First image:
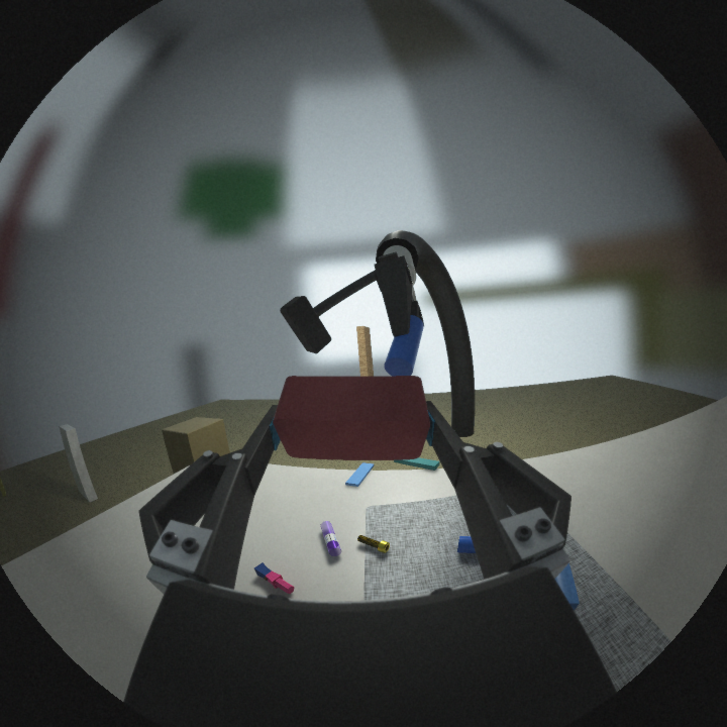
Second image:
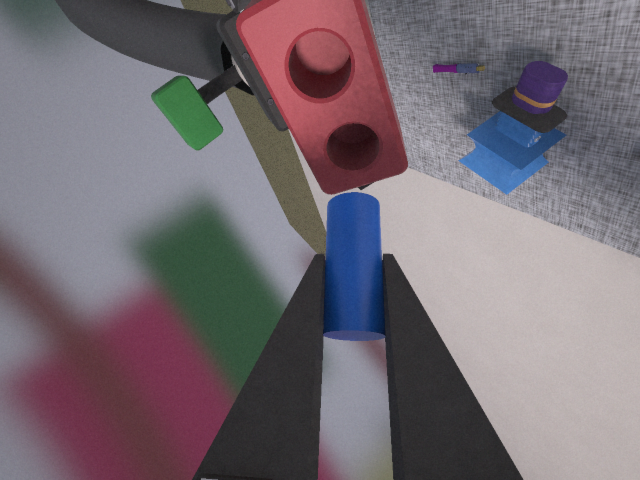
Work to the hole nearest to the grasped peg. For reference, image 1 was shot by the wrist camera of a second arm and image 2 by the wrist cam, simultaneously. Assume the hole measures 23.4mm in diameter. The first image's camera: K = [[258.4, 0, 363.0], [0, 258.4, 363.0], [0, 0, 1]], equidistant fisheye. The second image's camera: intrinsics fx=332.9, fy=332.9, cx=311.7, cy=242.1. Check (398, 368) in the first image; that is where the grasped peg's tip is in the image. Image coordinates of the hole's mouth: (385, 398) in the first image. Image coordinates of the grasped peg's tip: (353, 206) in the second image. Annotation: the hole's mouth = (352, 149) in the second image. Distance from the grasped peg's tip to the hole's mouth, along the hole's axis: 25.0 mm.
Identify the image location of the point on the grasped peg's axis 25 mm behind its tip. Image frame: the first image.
(405, 345)
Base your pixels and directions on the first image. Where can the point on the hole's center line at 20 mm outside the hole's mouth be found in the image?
(383, 377)
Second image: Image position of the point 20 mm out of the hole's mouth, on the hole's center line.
(353, 176)
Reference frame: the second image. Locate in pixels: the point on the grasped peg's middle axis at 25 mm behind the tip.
(353, 263)
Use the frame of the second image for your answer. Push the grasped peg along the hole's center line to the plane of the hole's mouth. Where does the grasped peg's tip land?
(352, 171)
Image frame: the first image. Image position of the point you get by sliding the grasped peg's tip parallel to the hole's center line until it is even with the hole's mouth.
(401, 394)
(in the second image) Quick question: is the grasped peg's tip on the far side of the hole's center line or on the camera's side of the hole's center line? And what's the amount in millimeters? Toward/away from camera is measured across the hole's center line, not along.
11.2 mm to the far side
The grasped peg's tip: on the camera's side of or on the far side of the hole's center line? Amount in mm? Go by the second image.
11.2 mm to the far side
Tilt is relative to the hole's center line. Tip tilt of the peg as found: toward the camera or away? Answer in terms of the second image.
As found, the tip is tilted 18° toward the camera.
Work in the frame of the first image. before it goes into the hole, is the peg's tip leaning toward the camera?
no
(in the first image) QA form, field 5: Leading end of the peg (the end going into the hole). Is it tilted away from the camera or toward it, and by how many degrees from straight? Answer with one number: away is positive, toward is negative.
4°
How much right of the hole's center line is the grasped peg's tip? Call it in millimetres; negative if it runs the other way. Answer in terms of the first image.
11.0
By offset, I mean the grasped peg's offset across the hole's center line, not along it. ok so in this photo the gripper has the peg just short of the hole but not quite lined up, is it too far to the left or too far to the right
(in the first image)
too far to the right
